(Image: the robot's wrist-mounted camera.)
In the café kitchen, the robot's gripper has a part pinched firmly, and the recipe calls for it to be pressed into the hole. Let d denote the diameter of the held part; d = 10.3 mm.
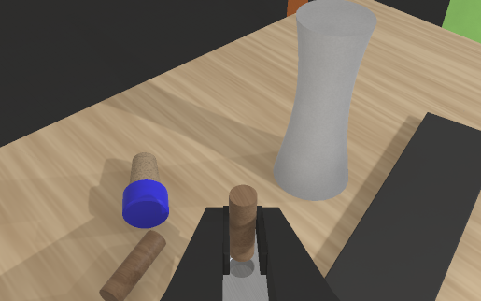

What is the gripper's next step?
It's lined up and straight, so push it straight in.

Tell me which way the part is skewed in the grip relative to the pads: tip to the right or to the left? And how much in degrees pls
0.3° right
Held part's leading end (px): [241, 251]
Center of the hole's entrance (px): [241, 265]
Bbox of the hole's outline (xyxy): [228, 255, 254, 276]
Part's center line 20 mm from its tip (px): [242, 219]
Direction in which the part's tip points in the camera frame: [0.01, 0.74, 0.67]
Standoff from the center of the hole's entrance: 9.9 mm
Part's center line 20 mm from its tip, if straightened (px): [242, 219]
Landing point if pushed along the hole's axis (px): [241, 265]
